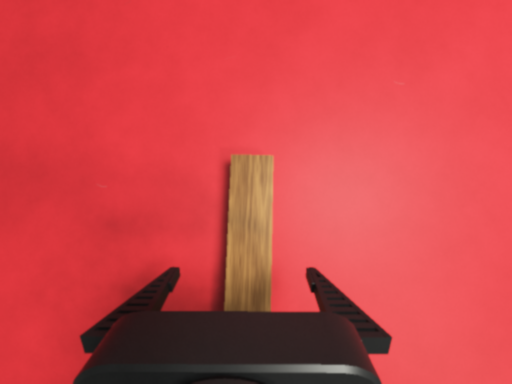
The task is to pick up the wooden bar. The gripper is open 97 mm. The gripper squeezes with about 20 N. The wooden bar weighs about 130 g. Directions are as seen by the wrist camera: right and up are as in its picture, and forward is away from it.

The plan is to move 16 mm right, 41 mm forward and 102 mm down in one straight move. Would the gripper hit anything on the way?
No.

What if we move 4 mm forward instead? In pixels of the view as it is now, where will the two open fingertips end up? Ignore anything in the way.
[182, 269] and [304, 270]

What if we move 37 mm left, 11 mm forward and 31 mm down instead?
[139, 303] and [257, 304]

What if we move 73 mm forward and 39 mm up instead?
[202, 212] and [290, 212]

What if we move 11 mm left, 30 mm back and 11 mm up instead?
[146, 270] and [298, 270]

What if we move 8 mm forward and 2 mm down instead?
[184, 269] and [303, 270]

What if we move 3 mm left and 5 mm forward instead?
[178, 269] and [299, 269]

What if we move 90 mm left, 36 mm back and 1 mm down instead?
[13, 293] and [171, 294]

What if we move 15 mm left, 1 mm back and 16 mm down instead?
[159, 292] and [285, 292]
